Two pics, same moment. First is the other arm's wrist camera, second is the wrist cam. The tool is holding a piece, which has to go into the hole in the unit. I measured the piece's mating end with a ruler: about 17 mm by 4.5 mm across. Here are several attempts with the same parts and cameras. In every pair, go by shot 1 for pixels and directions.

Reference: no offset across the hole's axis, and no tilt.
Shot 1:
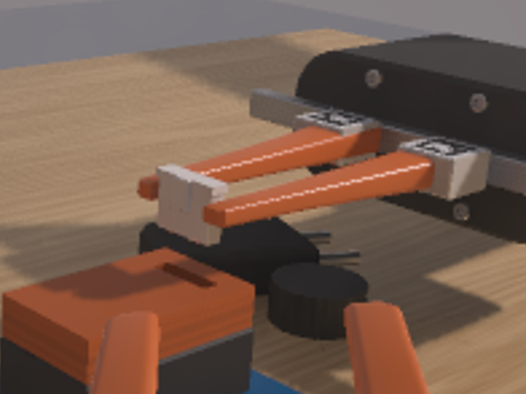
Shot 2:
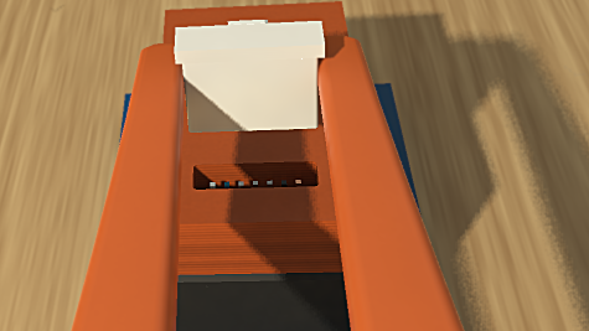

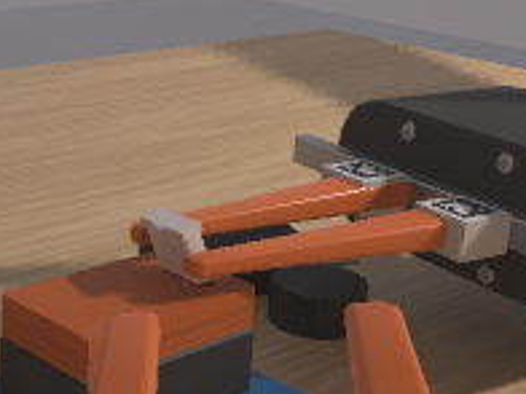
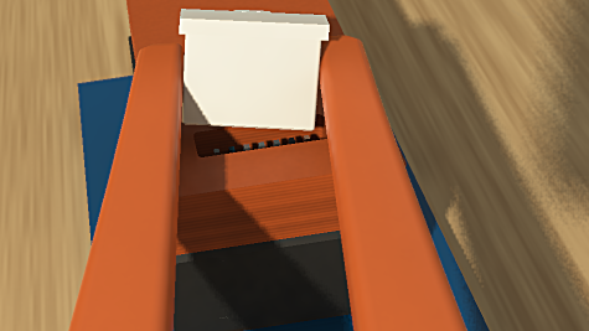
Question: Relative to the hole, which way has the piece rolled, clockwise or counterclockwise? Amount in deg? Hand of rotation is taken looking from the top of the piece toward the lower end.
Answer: 10° clockwise
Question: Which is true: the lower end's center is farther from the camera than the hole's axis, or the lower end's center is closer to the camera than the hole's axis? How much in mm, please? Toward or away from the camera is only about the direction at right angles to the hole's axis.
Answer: 1.9 mm closer
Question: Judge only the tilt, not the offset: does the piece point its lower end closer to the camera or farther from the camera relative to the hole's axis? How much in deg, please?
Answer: 8° farther
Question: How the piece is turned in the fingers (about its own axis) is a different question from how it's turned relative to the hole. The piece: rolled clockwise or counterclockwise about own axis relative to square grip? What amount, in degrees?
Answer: 1° counterclockwise
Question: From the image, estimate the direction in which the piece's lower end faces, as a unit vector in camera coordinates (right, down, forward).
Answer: [0.32, 0.83, 0.45]
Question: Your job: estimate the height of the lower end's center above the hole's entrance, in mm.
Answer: 1.7

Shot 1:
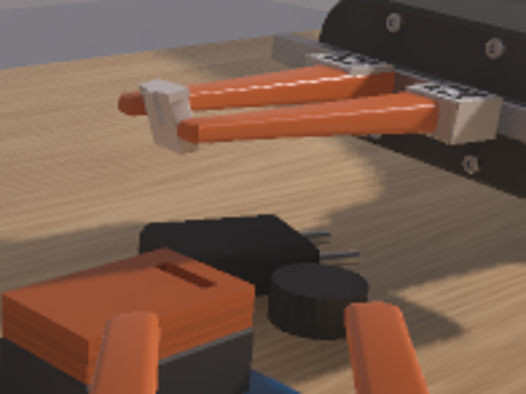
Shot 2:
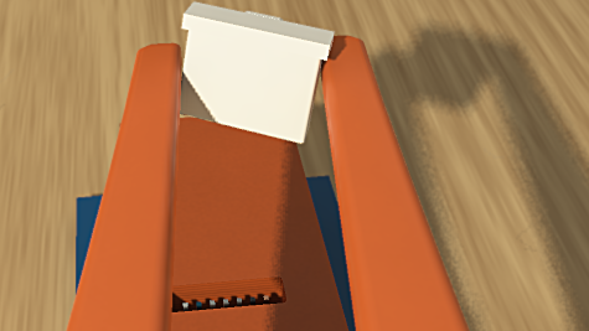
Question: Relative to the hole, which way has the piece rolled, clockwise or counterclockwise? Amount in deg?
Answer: 21° clockwise
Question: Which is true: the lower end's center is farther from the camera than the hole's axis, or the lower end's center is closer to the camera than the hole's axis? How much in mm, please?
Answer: 0.7 mm farther
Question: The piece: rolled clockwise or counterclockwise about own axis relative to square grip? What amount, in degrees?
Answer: 13° clockwise
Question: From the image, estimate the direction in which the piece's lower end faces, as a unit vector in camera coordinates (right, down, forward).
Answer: [0.24, 0.90, 0.35]
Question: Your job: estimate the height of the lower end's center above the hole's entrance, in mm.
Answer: 30.7

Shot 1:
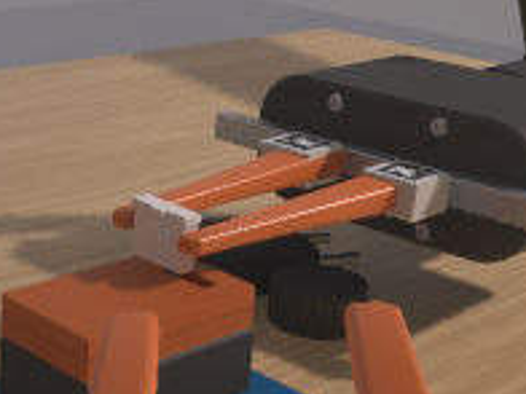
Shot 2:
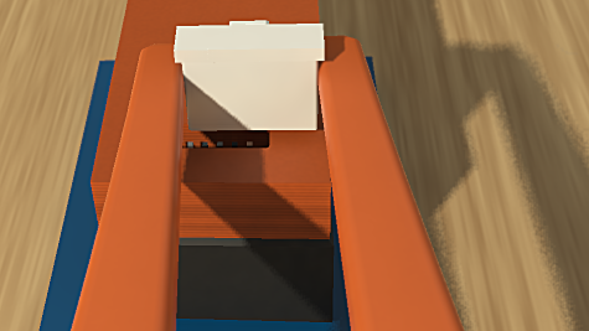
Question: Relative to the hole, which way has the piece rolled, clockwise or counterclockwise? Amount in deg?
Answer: 0°
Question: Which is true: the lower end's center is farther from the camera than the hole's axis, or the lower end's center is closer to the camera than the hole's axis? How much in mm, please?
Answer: 3.6 mm farther
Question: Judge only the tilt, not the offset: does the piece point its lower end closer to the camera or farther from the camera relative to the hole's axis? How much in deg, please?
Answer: 1° closer
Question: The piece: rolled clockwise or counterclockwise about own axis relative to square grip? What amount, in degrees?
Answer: 3° clockwise
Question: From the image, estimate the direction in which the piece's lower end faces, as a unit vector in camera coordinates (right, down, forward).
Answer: [-0.05, 0.93, 0.37]
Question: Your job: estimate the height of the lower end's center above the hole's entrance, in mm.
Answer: 1.4

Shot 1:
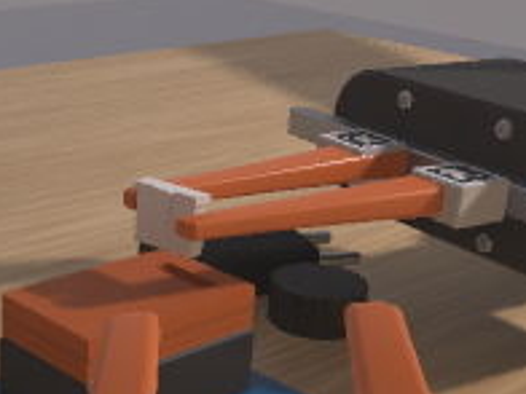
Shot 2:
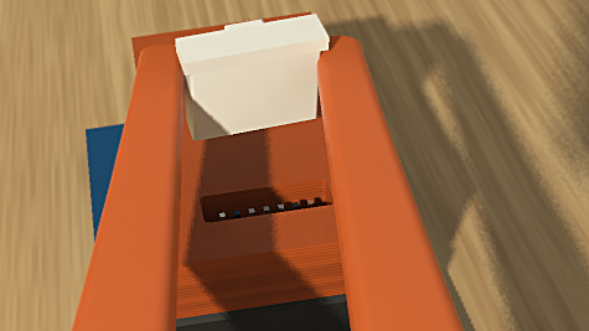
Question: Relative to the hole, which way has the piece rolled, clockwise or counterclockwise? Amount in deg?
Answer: 5° counterclockwise
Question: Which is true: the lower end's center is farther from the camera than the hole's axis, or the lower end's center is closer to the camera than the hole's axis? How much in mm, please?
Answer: 5.0 mm closer
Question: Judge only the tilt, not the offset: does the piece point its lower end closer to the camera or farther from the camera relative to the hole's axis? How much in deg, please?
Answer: 4° closer
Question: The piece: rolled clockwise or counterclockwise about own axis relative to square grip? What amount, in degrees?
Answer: 14° counterclockwise
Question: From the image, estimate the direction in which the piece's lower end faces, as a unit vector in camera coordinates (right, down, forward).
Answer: [-0.06, 0.94, 0.32]
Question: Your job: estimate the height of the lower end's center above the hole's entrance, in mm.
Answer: 8.5
